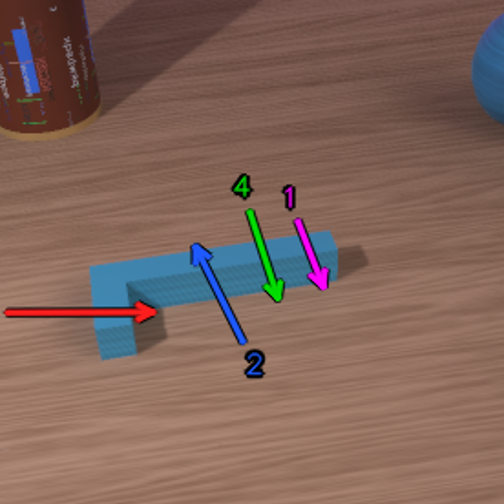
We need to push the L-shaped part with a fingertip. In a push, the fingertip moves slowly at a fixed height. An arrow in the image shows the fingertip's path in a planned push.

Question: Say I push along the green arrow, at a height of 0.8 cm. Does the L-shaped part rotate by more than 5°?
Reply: Yes
